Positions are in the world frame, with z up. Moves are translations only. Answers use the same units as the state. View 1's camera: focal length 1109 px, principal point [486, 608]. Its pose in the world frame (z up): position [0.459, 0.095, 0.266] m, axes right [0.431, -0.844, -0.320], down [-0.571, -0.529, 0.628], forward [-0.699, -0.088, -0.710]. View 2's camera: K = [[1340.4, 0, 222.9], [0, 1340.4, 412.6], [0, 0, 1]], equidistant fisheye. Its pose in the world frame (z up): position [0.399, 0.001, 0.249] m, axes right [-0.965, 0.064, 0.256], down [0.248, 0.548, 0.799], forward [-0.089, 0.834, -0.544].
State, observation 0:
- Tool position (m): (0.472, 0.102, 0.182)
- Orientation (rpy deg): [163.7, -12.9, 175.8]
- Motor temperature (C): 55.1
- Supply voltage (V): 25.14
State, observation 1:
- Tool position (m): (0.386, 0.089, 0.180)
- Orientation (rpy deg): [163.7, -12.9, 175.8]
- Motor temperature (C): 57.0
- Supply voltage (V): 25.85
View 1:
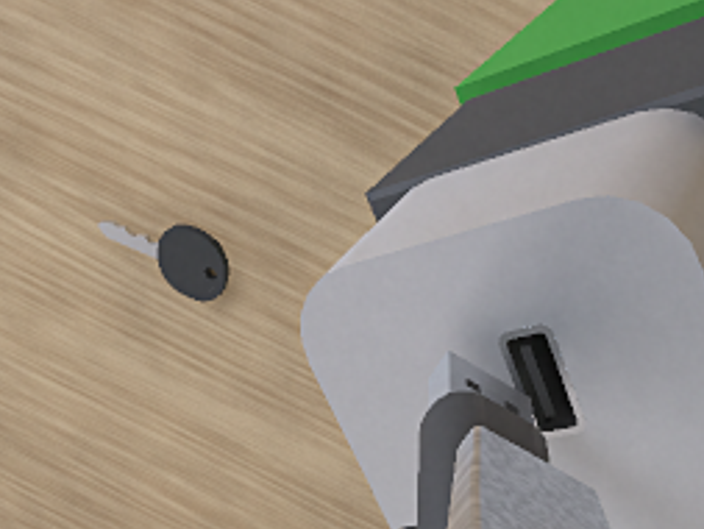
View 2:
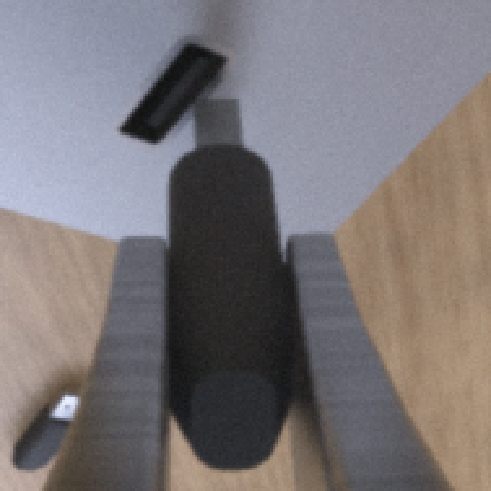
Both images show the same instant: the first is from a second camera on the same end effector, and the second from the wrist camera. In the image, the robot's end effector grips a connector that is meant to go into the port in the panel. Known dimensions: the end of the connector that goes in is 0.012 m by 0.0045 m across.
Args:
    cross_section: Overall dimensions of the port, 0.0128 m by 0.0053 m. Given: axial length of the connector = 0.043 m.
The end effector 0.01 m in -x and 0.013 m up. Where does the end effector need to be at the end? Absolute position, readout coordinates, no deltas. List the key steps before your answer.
Now at (0.386, 0.089, 0.180)
Move by (-0.010, 0.000, 0.013)
x: 0.386 - 0.010 = 0.376
y: 0.089 + 0.000 = 0.089
z: 0.180 + 0.013 = 0.193
Final answer: (0.376, 0.089, 0.193)
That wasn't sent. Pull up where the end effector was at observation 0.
(0.472, 0.102, 0.182)
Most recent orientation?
[163.7, -12.9, 175.8]
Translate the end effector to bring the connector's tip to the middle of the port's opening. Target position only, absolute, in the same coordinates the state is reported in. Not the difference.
(0.389, 0.083, 0.177)
